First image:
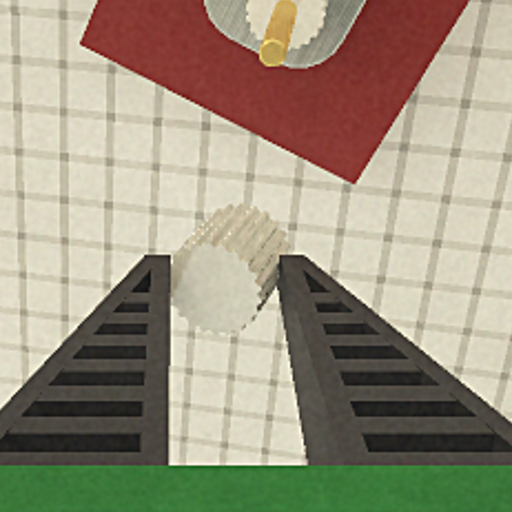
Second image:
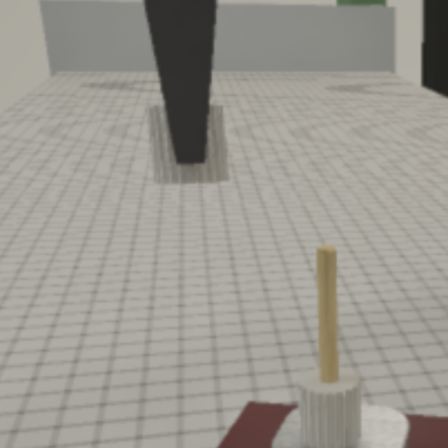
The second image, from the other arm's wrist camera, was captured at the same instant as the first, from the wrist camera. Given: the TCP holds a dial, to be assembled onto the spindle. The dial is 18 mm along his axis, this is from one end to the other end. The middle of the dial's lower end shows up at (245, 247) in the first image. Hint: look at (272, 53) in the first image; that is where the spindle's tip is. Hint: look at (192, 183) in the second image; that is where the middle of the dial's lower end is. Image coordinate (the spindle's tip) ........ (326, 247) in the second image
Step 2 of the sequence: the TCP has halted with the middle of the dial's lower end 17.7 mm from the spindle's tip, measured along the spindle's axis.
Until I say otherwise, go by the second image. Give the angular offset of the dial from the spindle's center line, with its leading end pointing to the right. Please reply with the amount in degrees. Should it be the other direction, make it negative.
1.9
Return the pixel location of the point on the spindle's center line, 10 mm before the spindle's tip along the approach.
(325, 209)
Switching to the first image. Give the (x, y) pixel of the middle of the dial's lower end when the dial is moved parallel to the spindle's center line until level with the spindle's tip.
(253, 210)
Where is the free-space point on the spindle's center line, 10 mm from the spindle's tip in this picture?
(268, 67)
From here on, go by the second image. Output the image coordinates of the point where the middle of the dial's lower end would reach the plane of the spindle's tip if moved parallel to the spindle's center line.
(199, 253)
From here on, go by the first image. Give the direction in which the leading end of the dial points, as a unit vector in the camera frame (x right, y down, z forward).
[0.38, -0.43, 0.82]
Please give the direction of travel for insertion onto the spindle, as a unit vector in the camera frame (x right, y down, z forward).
[0.17, -0.45, 0.88]
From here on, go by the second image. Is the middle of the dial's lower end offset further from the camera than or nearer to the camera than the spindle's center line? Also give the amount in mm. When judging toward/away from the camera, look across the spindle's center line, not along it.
1.6 mm nearer
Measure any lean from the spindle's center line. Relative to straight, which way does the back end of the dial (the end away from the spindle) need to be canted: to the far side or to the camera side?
Camera side
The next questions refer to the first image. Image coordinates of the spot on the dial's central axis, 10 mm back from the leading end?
(226, 270)
